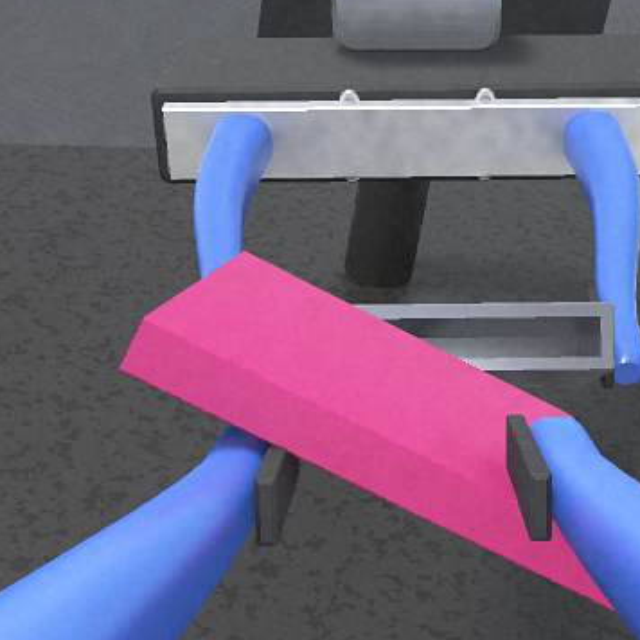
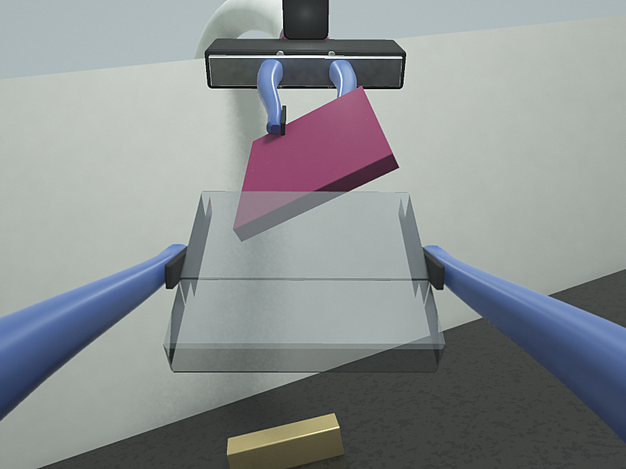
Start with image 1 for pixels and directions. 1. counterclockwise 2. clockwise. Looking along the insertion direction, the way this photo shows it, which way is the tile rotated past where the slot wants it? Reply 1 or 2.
2

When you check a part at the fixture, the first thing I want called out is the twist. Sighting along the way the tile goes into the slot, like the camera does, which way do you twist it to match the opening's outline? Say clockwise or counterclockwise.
counterclockwise

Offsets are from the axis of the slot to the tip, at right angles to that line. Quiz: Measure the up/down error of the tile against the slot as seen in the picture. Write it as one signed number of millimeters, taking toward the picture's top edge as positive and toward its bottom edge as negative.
-2.3 mm

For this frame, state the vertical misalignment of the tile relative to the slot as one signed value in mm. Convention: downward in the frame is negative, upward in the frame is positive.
-2.3 mm

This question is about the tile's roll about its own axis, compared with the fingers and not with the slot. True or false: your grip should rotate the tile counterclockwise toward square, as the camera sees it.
True

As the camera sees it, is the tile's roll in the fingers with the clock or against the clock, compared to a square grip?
with the clock

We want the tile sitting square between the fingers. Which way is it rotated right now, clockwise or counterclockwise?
Right now it's rotated clockwise, by 27.7°.

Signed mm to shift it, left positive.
-2.6 mm

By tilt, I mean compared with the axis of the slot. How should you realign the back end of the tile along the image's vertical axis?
Tilt it up
